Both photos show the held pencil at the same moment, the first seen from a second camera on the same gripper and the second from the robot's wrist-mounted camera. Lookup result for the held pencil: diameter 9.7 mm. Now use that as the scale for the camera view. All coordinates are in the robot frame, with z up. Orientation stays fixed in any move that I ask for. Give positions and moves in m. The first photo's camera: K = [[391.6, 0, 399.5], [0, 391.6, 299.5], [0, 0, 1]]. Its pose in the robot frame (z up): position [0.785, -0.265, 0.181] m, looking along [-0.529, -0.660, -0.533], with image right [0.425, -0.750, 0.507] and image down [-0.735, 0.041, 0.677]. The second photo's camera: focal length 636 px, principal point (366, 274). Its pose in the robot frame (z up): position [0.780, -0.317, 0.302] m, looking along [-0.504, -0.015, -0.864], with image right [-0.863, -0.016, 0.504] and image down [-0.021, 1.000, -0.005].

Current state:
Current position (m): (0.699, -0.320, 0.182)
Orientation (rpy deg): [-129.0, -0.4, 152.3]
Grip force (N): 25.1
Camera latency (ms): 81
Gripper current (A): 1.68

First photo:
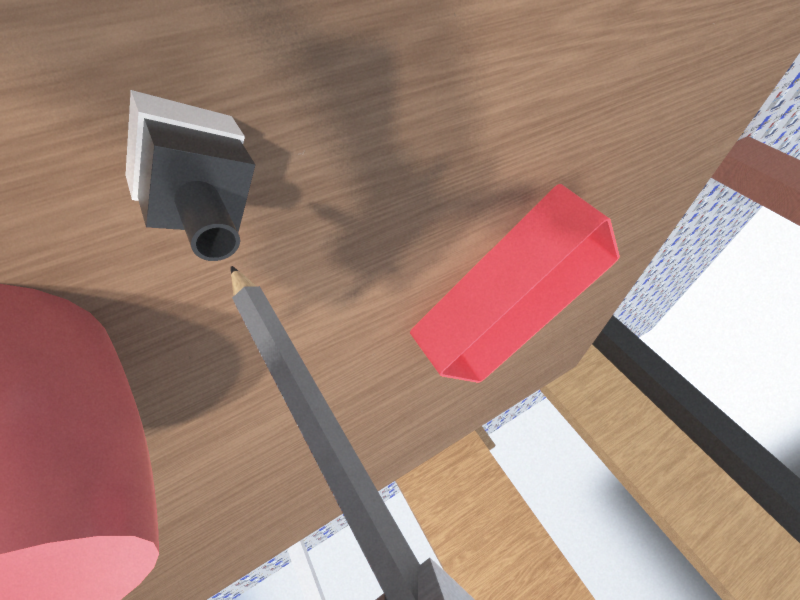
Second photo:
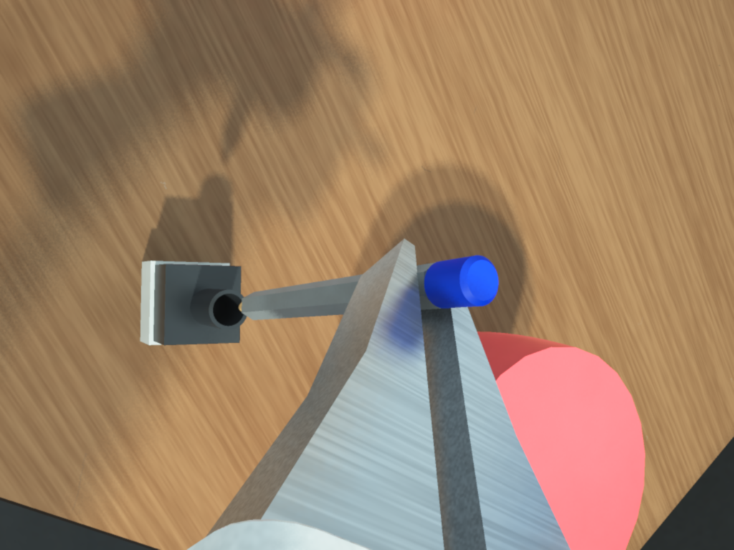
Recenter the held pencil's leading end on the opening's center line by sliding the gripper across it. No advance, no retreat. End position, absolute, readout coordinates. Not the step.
(0.699, -0.319, 0.182)
